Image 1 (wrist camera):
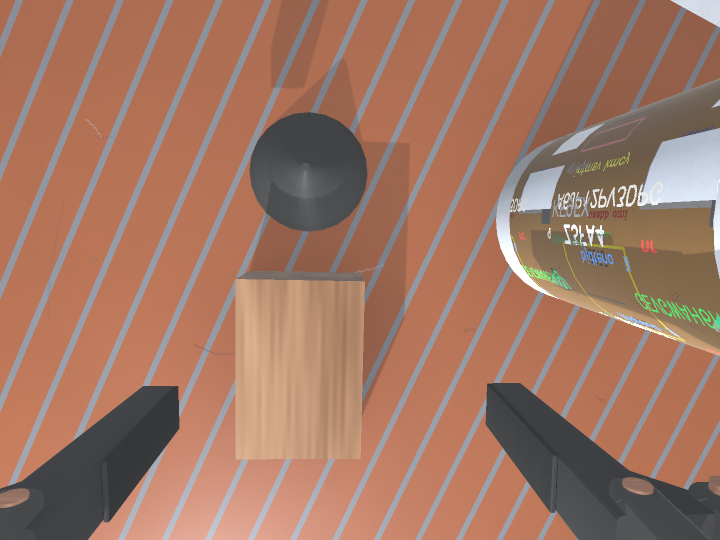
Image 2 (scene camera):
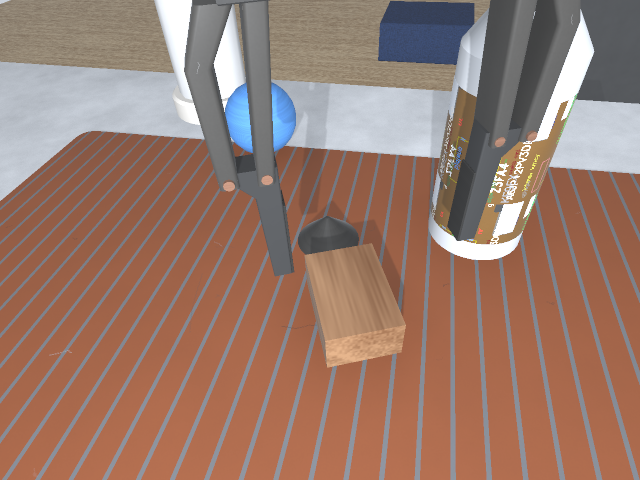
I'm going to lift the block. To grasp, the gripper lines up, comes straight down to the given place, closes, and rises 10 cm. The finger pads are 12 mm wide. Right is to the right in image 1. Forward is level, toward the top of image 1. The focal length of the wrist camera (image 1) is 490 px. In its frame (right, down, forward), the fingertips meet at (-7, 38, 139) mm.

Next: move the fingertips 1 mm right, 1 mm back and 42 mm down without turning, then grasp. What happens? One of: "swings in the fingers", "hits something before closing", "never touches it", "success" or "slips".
success

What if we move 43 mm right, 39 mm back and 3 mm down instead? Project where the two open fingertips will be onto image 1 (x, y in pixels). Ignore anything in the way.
(333, 528) and (617, 521)

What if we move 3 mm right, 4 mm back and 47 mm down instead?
(226, 370) and (454, 368)

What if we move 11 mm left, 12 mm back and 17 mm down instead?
(163, 423) and (437, 420)

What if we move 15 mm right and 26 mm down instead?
(250, 376) and (507, 374)

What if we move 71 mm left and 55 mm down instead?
(36, 356) and (264, 355)

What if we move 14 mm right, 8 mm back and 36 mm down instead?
(253, 390) and (494, 388)

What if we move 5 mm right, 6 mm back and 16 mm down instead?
(212, 406) and (485, 403)
